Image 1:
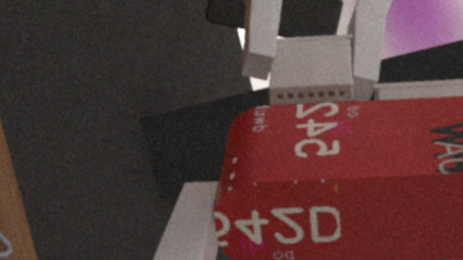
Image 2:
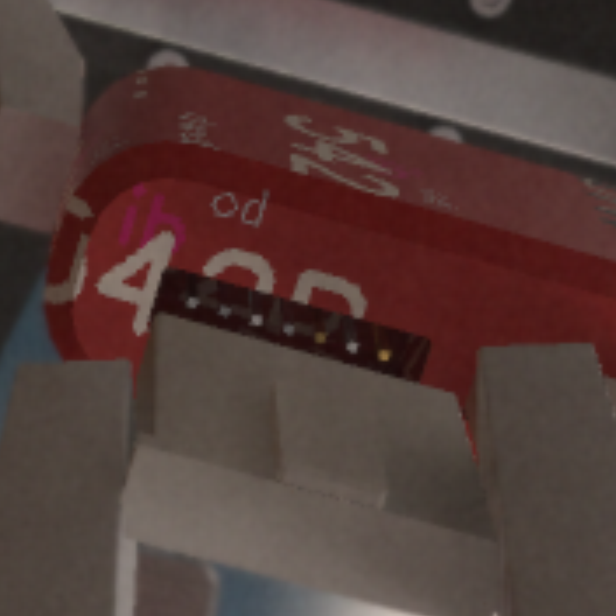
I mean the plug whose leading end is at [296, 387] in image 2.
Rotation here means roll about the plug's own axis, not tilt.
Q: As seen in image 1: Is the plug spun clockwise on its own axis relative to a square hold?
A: no

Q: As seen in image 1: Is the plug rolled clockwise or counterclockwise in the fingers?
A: counterclockwise

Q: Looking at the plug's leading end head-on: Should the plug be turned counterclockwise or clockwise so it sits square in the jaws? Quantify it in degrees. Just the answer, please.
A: 18.7° clockwise

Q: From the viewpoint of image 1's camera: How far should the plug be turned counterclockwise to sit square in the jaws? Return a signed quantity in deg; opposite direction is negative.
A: -18.7
